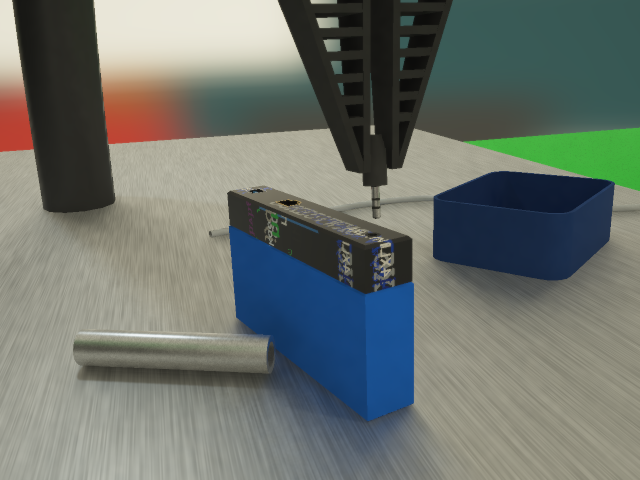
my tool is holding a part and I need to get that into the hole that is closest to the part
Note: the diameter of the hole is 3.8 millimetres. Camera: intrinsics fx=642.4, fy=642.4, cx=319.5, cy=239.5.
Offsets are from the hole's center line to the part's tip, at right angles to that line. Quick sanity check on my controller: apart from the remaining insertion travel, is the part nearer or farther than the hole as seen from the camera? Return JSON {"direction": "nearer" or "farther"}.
{"direction": "farther"}

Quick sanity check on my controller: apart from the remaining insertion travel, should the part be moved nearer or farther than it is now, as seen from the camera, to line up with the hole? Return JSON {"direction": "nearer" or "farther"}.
{"direction": "nearer"}

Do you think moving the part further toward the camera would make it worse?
No

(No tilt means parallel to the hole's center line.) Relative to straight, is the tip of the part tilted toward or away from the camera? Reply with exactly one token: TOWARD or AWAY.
TOWARD

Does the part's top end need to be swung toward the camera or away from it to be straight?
The top end needs to be swung toward the camera.

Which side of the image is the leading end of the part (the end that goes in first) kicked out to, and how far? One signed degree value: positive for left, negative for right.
-2°

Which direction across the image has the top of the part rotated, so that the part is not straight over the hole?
Left

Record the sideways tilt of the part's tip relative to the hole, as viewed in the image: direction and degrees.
Right, 2°

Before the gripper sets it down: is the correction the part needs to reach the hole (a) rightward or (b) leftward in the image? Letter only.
b
